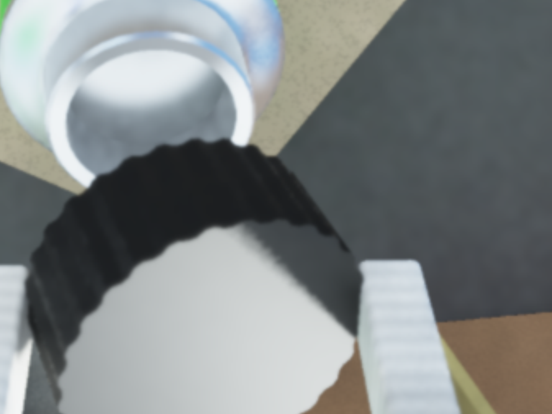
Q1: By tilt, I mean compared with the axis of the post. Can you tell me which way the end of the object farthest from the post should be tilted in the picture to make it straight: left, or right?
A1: Left
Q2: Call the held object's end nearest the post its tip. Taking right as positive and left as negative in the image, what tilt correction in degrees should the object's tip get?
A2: 15°
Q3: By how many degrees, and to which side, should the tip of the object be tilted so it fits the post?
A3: 15° to the right
